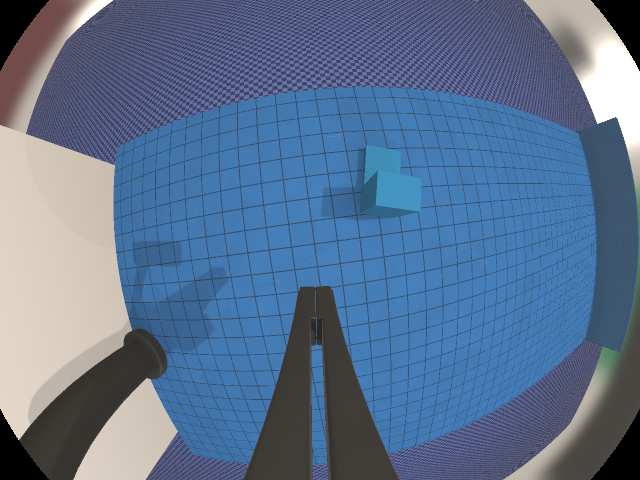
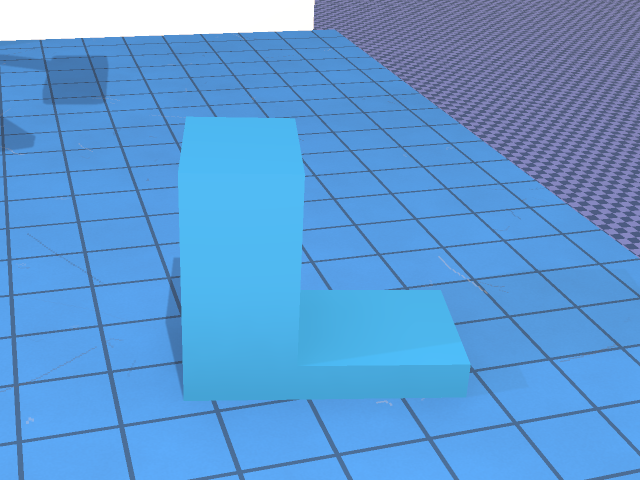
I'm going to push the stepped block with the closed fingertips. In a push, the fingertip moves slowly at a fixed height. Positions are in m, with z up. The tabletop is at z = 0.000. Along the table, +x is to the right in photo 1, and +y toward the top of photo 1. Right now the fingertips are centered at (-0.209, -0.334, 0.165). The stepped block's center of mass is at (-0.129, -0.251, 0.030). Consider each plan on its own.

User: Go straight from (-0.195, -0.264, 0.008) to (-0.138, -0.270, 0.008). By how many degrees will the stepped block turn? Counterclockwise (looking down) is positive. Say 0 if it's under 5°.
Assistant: 28

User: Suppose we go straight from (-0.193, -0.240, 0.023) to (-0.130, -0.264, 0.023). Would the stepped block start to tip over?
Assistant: No.

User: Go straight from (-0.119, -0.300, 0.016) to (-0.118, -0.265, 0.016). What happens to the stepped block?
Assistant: It slides, and turns counterclockwise by about 15° (seen from above).
